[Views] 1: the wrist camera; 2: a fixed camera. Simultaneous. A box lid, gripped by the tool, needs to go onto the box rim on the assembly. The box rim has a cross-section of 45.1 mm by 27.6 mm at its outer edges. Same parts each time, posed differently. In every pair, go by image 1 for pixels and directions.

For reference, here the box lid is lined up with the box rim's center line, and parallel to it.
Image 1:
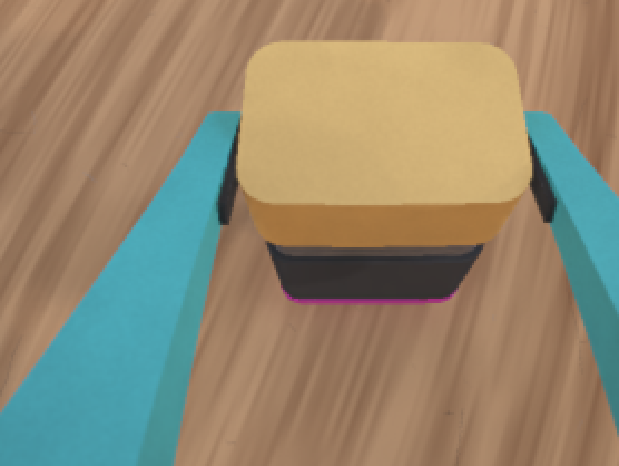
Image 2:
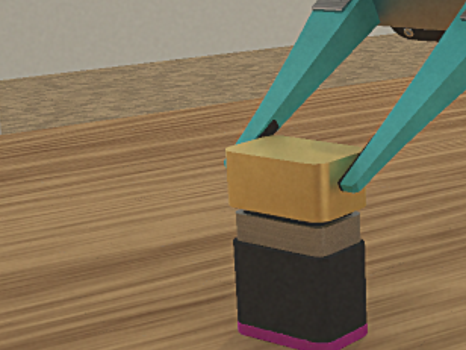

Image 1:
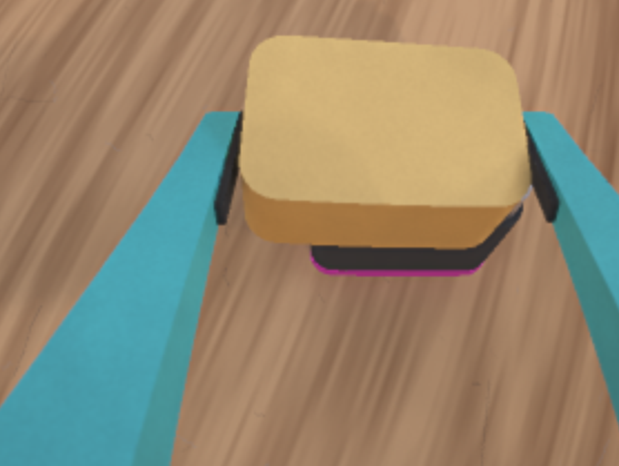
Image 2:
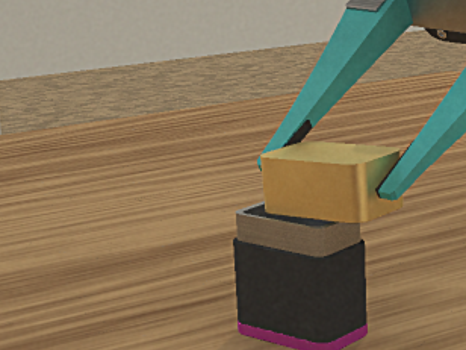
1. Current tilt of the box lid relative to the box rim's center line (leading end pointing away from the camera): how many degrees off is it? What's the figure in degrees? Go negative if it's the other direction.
-1
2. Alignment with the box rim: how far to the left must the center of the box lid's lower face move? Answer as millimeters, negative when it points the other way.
-9.5
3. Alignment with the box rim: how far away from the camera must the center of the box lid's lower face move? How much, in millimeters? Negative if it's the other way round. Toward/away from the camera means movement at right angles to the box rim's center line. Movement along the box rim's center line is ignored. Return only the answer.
10.9
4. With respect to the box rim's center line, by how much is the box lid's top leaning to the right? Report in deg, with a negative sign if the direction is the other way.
3
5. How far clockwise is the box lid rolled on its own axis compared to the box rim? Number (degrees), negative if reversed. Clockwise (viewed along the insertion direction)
0
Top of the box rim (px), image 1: (426, 142)
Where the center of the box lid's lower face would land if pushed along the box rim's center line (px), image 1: (370, 174)
